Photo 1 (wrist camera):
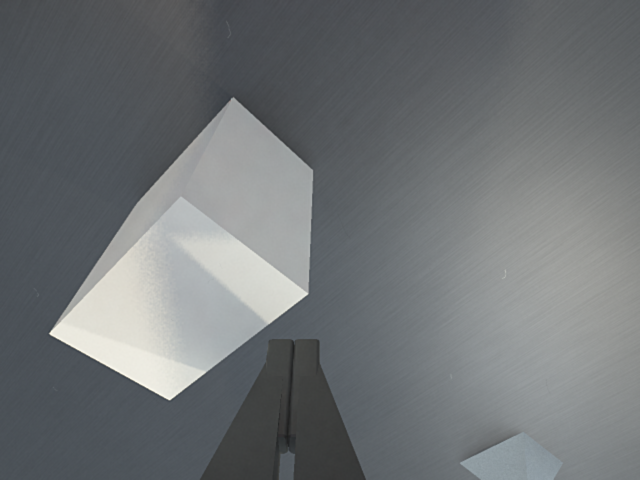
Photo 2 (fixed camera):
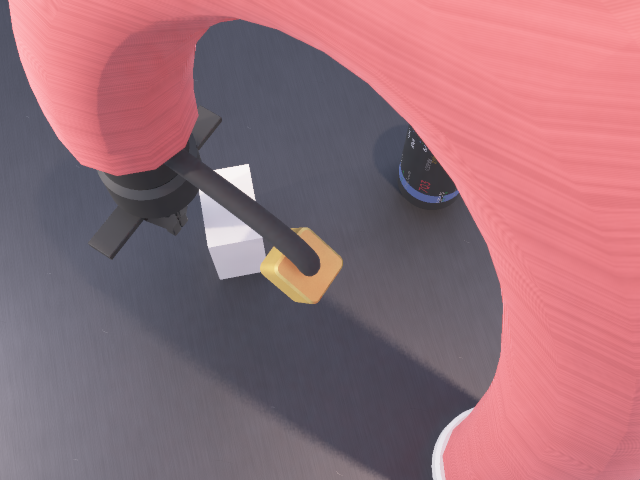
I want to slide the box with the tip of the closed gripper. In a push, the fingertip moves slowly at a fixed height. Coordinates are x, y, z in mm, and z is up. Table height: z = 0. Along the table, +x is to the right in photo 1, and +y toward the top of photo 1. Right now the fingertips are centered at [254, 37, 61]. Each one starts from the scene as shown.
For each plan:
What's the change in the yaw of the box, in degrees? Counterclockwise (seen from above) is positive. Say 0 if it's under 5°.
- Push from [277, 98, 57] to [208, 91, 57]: 40
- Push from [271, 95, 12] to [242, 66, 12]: -6
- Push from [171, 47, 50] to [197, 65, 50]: -16
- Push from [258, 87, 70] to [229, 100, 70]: 17
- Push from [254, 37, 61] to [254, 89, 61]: 31
